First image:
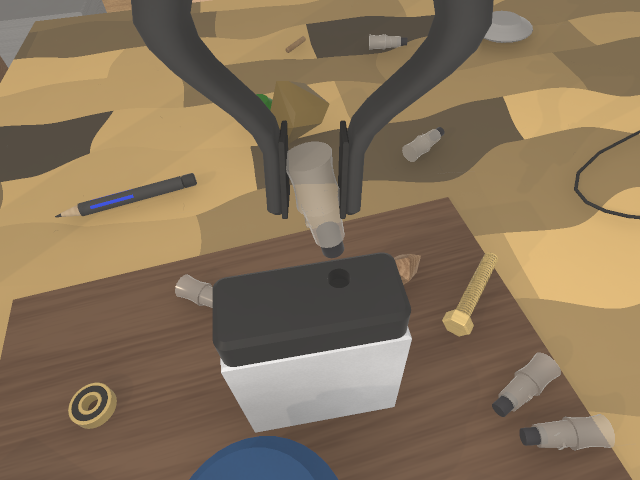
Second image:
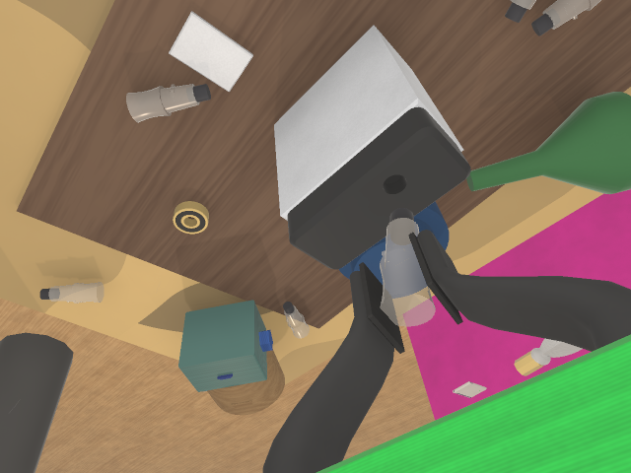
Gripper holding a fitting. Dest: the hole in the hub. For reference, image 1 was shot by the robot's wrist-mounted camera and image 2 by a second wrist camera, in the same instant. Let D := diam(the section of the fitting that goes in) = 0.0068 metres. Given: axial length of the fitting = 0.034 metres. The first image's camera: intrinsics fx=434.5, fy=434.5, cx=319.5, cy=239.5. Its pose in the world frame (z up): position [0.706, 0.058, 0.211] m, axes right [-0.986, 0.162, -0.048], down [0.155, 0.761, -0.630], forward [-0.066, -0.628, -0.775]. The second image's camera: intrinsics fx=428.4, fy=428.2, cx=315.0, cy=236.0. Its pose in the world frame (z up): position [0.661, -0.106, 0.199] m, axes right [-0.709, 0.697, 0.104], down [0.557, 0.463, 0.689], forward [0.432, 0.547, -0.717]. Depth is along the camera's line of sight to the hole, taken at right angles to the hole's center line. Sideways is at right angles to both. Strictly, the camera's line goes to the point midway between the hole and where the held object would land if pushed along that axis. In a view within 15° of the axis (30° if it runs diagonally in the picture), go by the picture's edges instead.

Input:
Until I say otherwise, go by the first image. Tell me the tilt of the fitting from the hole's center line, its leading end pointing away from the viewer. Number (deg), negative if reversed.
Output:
-7.1
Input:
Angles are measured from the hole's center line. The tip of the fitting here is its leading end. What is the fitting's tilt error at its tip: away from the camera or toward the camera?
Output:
The tip is off by 7.1° toward the camera.
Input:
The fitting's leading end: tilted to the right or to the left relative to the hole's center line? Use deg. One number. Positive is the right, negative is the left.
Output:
9.8
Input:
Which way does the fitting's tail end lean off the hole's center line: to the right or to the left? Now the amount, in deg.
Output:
left, 9.8 deg
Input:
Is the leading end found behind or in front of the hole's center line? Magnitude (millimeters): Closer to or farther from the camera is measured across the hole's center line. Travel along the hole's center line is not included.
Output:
behind, 0.4 mm
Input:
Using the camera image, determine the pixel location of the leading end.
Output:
(333, 250)
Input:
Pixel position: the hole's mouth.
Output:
(338, 278)
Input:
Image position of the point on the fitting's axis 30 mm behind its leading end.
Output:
(310, 169)
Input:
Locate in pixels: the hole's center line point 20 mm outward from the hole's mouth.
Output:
(338, 239)
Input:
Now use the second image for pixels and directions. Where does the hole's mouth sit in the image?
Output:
(394, 184)
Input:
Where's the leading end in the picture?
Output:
(401, 216)
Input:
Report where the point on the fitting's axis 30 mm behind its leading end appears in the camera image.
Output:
(406, 296)
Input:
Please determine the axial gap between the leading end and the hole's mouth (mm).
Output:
14.5 mm
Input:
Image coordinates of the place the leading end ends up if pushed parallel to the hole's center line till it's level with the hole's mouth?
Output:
(390, 186)
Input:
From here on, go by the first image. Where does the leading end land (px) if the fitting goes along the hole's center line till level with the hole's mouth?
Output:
(334, 277)
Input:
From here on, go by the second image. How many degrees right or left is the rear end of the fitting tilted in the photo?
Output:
11.1° left.
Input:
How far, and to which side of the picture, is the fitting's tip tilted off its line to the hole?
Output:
11.1° to the right
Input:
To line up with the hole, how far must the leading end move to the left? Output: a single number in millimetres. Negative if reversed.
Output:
-1.5
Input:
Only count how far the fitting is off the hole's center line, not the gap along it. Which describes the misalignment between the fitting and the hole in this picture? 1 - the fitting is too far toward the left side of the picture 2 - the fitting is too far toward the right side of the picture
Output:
1
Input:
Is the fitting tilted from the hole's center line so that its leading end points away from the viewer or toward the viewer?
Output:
away
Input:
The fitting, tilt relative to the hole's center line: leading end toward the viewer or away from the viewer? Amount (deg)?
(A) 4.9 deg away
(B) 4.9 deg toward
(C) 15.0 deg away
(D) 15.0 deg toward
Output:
A
